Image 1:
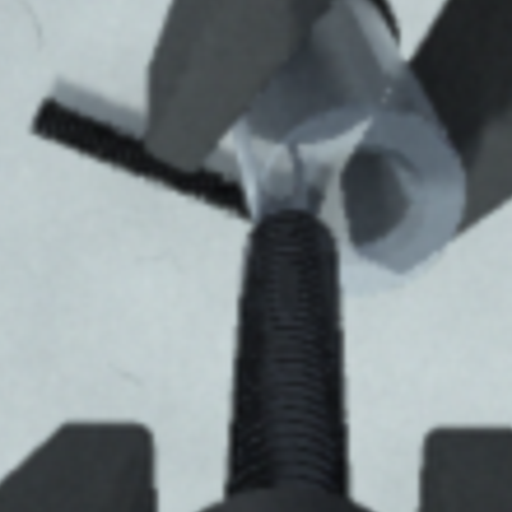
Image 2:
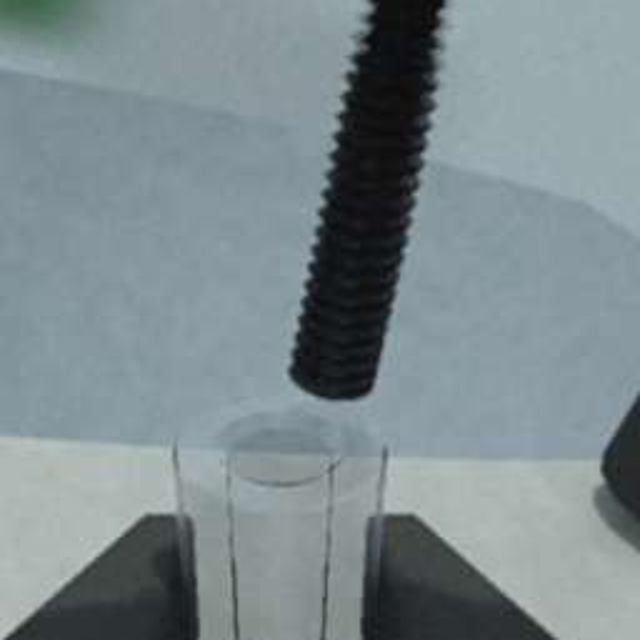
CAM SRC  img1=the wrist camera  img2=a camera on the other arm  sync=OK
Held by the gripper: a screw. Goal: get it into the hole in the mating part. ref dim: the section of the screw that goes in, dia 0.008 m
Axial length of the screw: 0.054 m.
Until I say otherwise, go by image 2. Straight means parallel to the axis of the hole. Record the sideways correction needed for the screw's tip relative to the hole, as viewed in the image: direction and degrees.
Right, 9°
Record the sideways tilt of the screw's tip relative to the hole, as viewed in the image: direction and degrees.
Left, 9°
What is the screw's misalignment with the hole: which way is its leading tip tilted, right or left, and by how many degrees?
Left, 9 degrees
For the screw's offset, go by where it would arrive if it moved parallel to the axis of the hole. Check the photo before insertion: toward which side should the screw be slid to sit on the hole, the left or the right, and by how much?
The left, 4 mm
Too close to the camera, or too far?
Too far.
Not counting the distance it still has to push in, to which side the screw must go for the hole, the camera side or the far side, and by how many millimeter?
To the camera side, 5 mm.
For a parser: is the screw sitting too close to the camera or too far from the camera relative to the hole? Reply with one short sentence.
It is too far from the camera.
